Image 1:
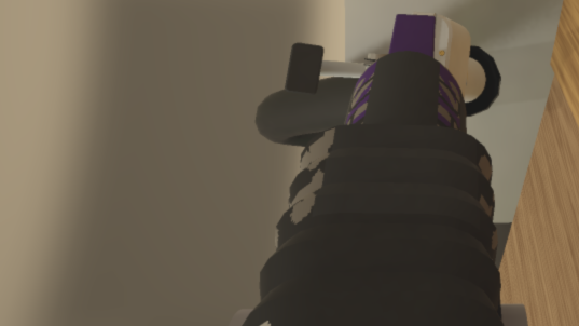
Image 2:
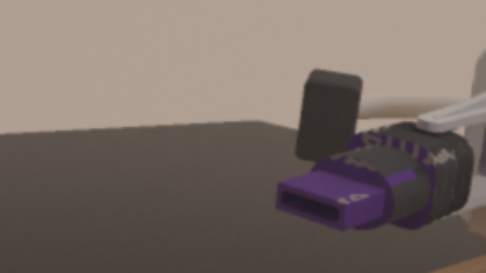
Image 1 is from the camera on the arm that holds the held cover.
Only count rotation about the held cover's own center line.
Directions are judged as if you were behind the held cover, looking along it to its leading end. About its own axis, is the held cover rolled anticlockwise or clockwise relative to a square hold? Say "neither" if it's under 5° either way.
neither
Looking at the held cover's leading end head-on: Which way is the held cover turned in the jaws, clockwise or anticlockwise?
anticlockwise
